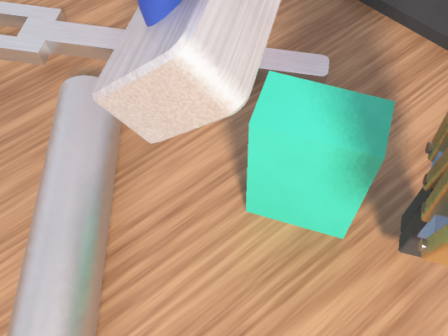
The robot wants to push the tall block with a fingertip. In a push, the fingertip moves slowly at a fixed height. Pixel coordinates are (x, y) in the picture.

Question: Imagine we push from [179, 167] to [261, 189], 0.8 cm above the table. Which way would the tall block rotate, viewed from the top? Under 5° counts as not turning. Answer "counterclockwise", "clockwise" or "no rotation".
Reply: no rotation
